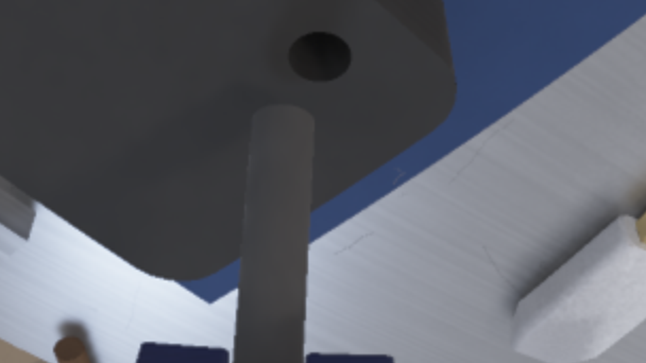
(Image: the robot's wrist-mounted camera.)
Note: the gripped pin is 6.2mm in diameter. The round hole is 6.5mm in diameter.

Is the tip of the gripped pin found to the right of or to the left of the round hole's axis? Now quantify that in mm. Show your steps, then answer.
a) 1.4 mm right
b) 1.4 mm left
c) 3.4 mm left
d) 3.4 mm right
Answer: Tip at (283, 120), round hole at (319, 57)
Gap along the axis ≈ 4.8 mm
Pushed straight in, it lands at (285, 90)
Its miss has a component of 33.7 px to the left
Scale that way ≈ 9.78 px/mm
Offset = 33.7 / 9.78 = 3.4 mm
Answer: c

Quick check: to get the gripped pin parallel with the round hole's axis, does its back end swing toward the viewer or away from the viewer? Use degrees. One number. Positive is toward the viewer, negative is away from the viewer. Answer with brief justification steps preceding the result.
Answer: Tip at (283, 120)
20 mm back along its center line: (271, 306)
If it were straight, that would be at (274, 270)
The difference has a component of 43.7 px away from the viewer
At about 7.12 px/mm, that's 43.7 / 7.12 = 6.1 mm
Its back end leans asin(6.1 / 20) = 18° that way, so its tip points toward the viewer
Answer: +18

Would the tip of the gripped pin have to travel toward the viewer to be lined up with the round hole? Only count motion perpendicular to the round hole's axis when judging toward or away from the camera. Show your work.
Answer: Tip at (283, 120), round hole at (319, 57)
Gap along the axis ≈ 4.8 mm
Pushed straight in, it lands at (285, 90)
Its miss has a component of 34.7 px away from the viewer
Scale that way ≈ 7.6 px/mm
Offset = 34.7 / 7.6 = 4.6 mm
Answer: Yes

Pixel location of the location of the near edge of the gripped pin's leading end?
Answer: (283, 104)

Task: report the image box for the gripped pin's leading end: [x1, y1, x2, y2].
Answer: [252, 104, 314, 136]

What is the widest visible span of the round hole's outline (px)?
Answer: 64

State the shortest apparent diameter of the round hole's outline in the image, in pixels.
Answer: 50
